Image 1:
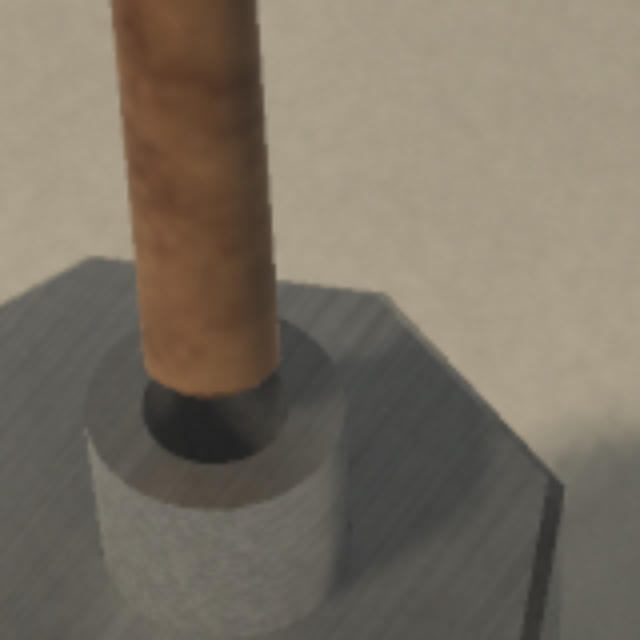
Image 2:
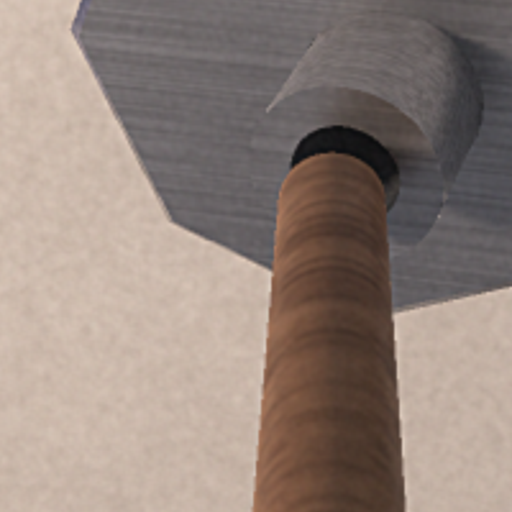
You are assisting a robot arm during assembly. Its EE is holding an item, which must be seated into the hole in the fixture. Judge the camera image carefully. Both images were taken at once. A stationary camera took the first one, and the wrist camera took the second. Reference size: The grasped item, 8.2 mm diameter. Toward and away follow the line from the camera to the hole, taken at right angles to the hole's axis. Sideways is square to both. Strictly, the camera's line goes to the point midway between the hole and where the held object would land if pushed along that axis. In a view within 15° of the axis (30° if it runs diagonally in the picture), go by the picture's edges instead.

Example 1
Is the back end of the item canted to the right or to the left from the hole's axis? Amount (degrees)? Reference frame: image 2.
9° right
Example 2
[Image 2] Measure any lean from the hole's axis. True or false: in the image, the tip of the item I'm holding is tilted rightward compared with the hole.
False
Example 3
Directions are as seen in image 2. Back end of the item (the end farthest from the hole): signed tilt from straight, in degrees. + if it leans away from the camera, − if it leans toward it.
-19°
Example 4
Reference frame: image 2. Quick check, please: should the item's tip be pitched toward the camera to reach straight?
Yes
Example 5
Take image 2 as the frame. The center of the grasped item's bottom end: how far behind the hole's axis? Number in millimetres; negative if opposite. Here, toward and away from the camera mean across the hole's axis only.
+0.1
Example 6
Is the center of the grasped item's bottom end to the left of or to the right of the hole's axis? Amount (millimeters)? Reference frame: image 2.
0.1 mm right
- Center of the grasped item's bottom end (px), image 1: [213, 369]
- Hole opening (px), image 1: [215, 405]
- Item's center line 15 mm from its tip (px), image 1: [195, 143]
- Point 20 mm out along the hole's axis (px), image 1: [195, 184]
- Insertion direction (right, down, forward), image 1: [-0.07, 0.50, 0.86]
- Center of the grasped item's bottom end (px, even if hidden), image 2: [332, 200]
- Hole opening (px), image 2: [345, 175]
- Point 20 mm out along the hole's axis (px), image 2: [263, 318]
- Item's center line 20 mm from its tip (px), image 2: [331, 299]
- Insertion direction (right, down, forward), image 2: [0.22, -0.43, 0.88]
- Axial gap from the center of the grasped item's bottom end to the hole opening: 3.6 mm
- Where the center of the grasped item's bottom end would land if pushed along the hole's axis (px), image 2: [345, 177]
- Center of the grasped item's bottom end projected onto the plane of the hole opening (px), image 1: [216, 406]
